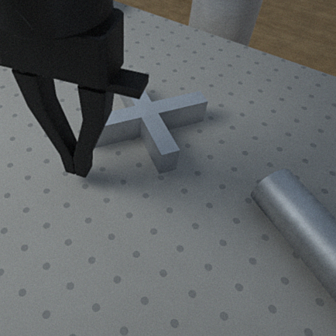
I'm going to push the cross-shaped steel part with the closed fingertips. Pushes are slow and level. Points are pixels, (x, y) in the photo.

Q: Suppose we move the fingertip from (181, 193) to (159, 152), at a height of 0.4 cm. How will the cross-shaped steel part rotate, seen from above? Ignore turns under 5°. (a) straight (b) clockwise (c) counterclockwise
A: a
